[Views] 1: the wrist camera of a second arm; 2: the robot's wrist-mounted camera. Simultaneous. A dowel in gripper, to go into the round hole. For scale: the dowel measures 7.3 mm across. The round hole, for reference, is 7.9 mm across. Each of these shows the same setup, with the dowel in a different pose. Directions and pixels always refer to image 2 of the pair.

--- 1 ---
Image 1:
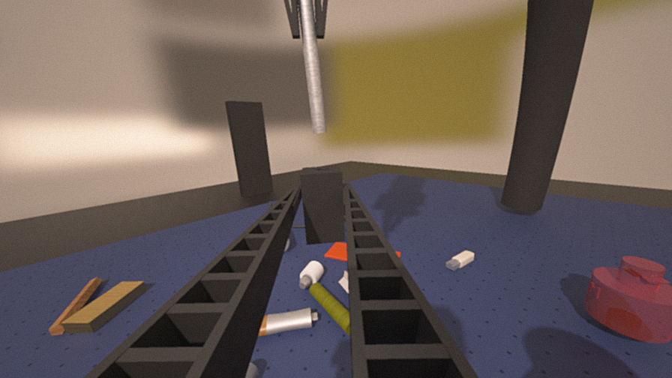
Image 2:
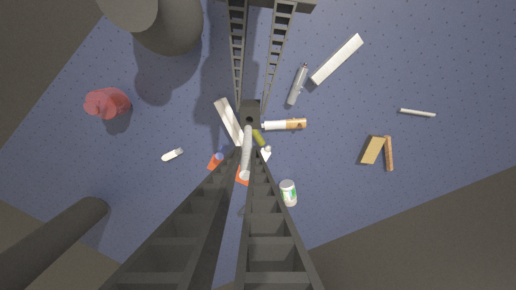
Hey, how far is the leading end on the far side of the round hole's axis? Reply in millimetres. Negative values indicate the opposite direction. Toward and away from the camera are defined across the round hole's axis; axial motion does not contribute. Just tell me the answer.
1.6

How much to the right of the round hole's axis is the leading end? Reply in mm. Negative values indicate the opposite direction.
0.3
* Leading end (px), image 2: (248, 128)

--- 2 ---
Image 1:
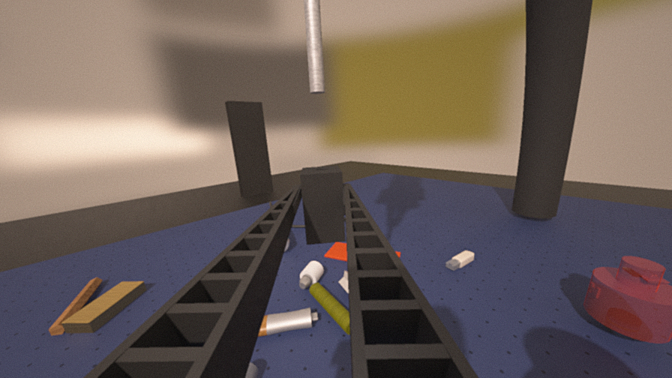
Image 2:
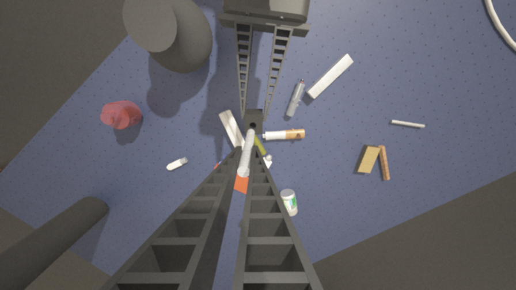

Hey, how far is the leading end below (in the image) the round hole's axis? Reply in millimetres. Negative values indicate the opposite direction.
-4.0

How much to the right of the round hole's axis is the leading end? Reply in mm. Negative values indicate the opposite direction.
-0.1
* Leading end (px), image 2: (250, 132)

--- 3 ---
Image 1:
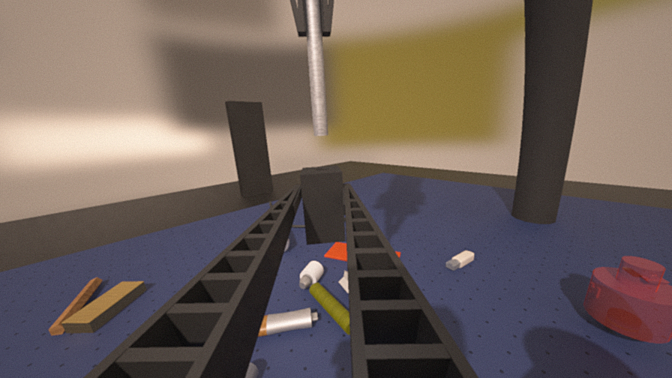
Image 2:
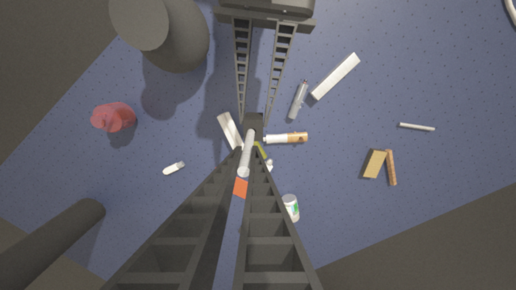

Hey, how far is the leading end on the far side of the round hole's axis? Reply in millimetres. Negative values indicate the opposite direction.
-5.1

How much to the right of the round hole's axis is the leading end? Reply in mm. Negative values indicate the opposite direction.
-1.2
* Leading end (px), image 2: (250, 132)

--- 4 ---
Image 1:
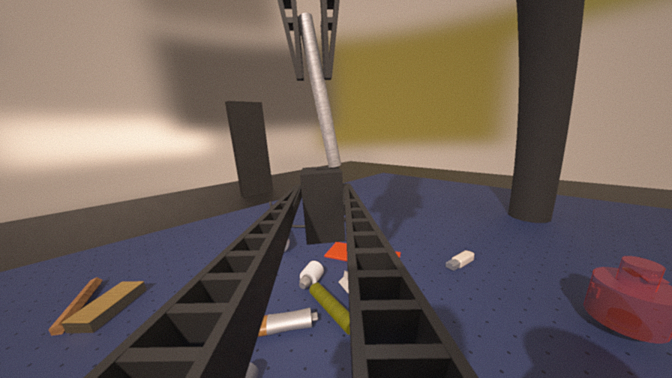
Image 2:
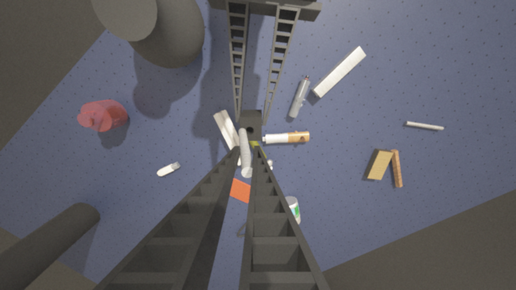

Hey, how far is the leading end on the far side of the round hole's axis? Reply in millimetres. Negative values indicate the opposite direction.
2.5

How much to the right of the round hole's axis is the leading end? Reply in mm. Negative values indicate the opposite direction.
-6.7
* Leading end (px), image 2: (242, 131)

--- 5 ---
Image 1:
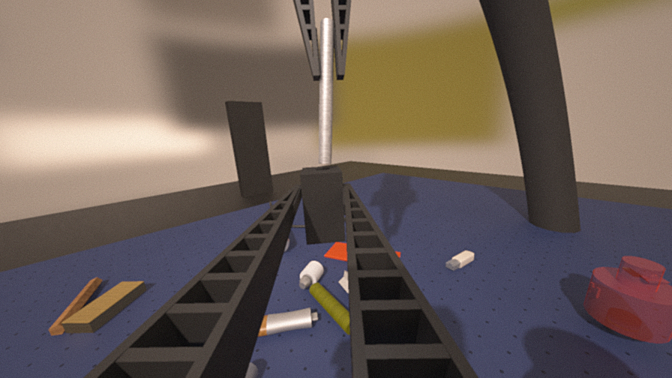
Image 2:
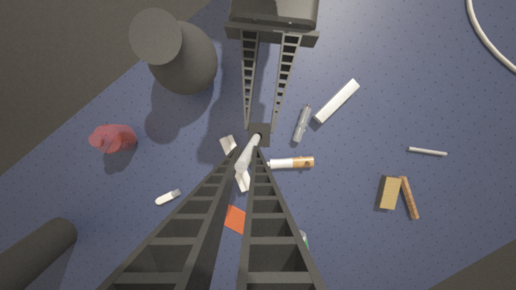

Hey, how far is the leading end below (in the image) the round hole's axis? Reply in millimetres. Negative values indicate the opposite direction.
0.5

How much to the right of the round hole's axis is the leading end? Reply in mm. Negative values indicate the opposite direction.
-1.6
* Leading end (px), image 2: (256, 137)

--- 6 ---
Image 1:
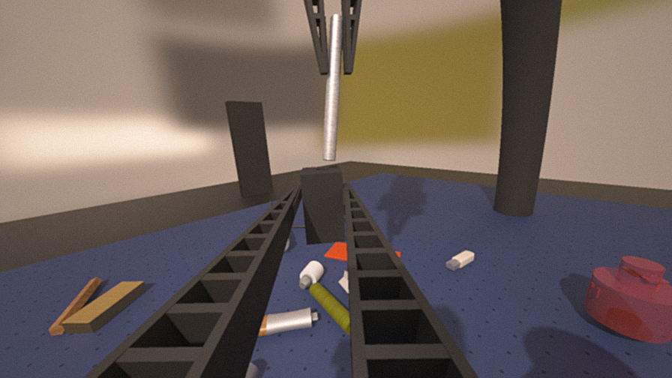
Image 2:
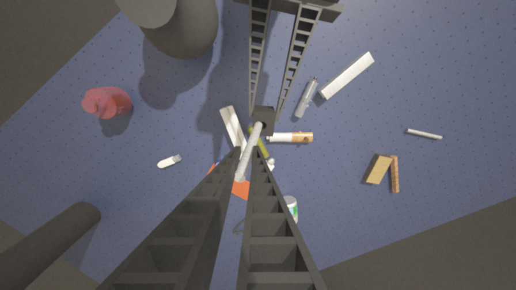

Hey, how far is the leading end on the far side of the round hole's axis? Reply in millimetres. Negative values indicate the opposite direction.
-2.0

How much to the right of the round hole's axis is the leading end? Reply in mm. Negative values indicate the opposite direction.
-3.6
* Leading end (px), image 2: (258, 125)
